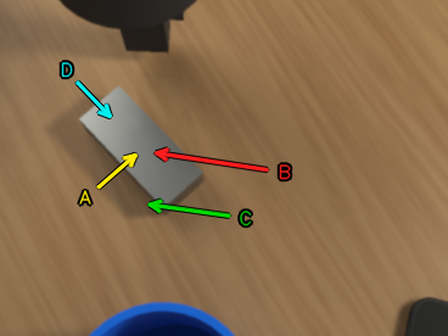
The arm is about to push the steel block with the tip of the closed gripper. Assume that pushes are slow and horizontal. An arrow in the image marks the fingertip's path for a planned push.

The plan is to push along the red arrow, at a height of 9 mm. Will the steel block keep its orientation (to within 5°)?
No
